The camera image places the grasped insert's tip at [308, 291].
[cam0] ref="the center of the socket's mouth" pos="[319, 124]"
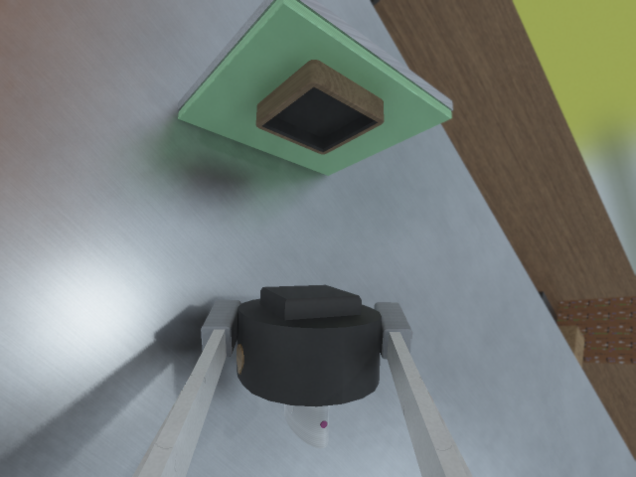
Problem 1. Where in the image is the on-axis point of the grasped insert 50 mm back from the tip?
[304, 421]

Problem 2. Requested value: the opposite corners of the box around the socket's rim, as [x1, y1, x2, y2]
[264, 89, 375, 151]

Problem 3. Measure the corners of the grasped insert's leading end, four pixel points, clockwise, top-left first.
[262, 287], [325, 284], [359, 295], [286, 299]

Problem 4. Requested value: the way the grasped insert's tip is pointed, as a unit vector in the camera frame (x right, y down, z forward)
[0.03, -1.00, -0.02]

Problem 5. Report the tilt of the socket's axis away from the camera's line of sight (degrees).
58 degrees

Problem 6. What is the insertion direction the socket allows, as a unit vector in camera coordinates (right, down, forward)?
[0.01, -0.97, 0.26]

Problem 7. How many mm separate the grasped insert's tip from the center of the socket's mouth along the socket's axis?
71 mm

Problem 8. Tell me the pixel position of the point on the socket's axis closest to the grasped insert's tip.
[316, 290]

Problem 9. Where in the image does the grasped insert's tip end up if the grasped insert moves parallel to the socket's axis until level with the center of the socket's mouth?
[311, 125]

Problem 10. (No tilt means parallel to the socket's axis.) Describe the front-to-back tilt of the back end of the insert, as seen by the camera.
Leaning away from the camera

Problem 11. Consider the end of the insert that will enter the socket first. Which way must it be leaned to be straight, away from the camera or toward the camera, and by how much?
Away from the camera, 16°

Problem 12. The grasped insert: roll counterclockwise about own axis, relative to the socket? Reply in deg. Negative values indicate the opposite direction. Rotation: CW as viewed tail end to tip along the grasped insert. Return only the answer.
16

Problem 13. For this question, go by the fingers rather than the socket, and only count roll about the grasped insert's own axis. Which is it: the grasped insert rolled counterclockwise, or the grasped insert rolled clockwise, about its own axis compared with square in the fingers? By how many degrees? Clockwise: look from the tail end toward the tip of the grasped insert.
Clockwise, 23 degrees

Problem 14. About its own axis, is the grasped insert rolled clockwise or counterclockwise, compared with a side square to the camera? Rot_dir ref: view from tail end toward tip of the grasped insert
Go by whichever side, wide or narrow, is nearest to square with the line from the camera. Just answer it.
Clockwise
